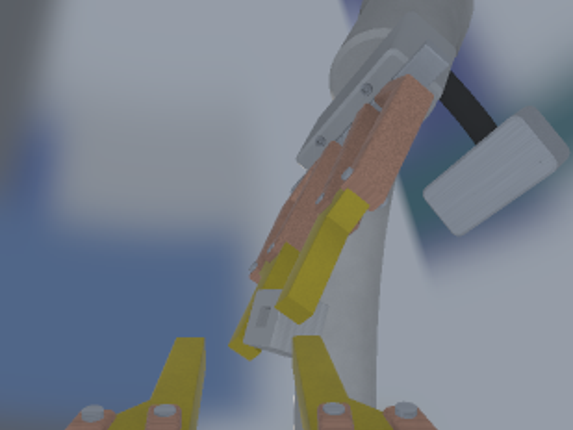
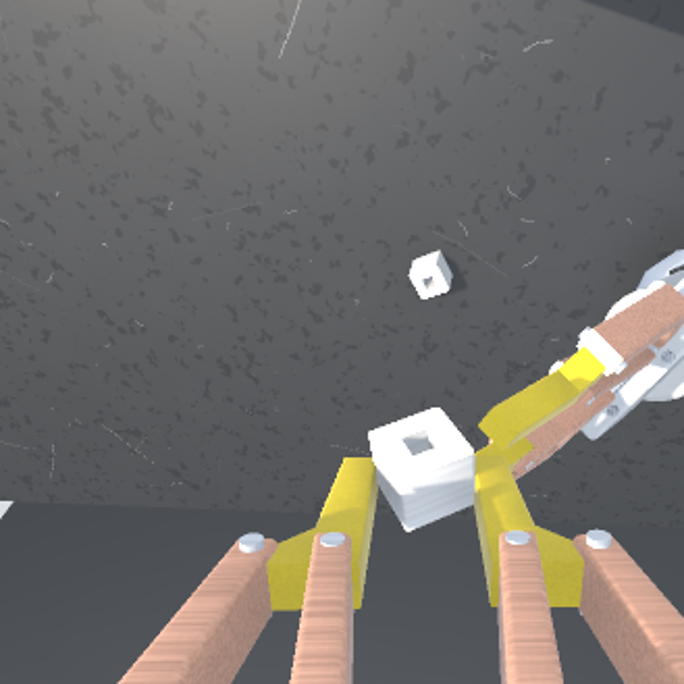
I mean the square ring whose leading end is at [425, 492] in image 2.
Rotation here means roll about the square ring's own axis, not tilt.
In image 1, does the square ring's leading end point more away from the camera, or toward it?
toward
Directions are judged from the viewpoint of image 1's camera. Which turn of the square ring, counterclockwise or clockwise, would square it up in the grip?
counterclockwise
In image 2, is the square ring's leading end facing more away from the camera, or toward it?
away
